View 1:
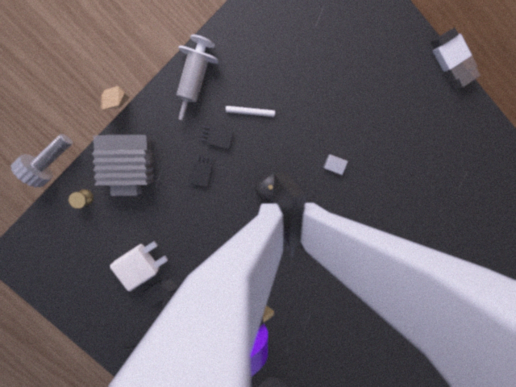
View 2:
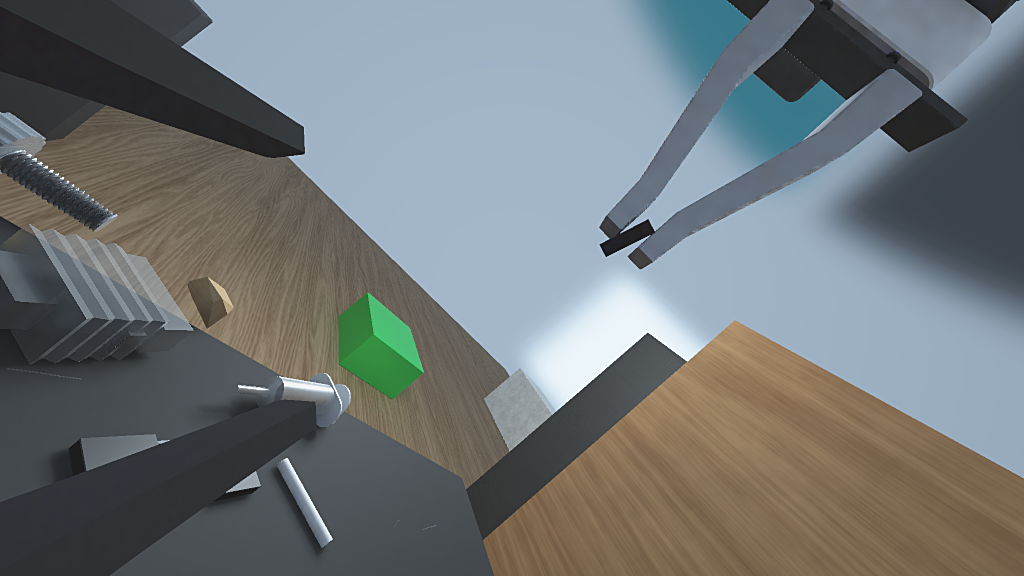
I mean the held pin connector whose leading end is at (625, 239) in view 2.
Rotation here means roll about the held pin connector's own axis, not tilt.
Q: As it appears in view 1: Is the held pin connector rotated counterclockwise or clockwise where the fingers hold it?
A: counterclockwise

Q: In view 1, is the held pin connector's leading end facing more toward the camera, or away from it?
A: away
